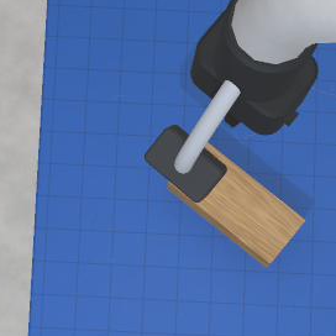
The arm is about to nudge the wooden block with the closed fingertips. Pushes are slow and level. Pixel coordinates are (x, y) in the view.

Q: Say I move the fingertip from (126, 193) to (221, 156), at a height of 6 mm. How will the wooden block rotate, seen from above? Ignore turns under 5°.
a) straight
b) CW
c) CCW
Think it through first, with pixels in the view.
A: In the view, it goes mostly right.
The center of mass is at (235, 203).
The push's line passes above the center of mass.
Pushing right, above the center of mass, turns it clockwise.
Answer: b
